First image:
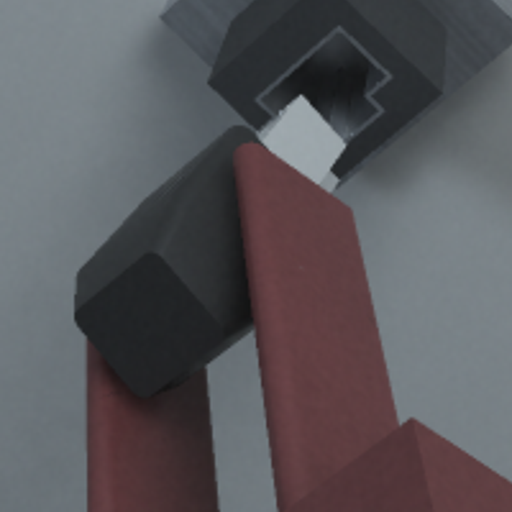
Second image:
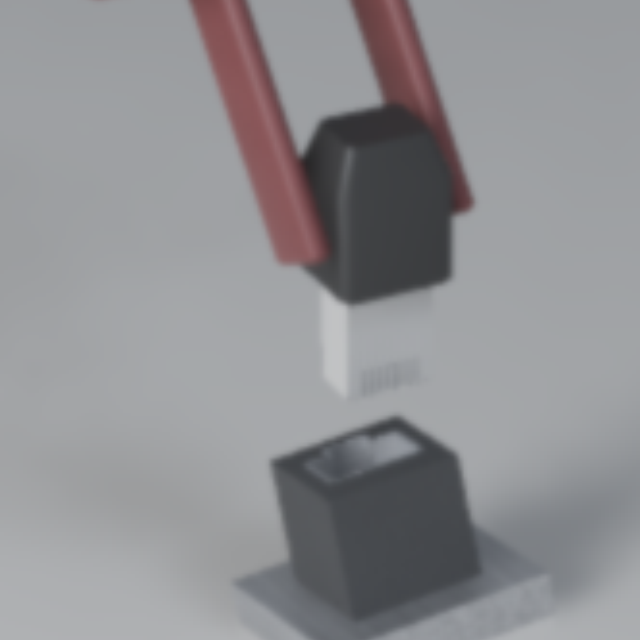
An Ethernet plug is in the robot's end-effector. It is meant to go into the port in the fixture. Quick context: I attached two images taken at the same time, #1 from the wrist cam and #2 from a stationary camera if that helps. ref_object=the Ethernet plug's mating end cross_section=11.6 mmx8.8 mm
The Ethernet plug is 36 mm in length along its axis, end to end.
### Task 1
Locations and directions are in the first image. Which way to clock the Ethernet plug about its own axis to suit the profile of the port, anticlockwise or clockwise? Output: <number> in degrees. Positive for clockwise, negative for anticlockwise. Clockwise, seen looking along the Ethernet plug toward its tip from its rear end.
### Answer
0.0

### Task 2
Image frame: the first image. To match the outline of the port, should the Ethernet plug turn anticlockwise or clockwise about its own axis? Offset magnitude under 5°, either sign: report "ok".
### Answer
ok

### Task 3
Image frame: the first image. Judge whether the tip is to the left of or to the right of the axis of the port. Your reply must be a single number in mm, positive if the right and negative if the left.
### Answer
-2.2

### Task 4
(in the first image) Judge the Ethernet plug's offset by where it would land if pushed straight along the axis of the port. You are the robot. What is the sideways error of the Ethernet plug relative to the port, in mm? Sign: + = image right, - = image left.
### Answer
-2.2 mm

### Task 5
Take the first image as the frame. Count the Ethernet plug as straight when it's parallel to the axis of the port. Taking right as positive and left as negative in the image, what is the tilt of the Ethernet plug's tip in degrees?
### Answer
11.4°

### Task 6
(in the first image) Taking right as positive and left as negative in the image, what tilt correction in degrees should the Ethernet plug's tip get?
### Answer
-11.4°

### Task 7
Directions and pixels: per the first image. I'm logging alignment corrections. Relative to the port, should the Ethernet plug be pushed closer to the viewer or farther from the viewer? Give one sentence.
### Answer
It should be pushed closer to the viewer.

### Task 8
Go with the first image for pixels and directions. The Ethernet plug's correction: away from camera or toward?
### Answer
Toward the camera.
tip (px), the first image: x=285, y=150
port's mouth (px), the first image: x=322, y=88
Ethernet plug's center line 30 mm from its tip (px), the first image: x=173, y=292
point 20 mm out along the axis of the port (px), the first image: x=301, y=179
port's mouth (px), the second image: x=363, y=457
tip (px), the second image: x=378, y=379
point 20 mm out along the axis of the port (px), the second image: x=333, y=312
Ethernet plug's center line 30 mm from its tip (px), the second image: x=375, y=166
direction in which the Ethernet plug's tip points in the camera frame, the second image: [-0.11, 0.87, 0.48]
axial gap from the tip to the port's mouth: 9.5 mm
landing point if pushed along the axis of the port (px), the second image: x=392, y=447
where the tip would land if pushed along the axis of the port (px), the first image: x=295, y=109

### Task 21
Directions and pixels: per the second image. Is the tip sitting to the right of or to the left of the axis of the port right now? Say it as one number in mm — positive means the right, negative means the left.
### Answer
+3.7

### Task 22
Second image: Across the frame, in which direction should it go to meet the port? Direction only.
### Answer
left
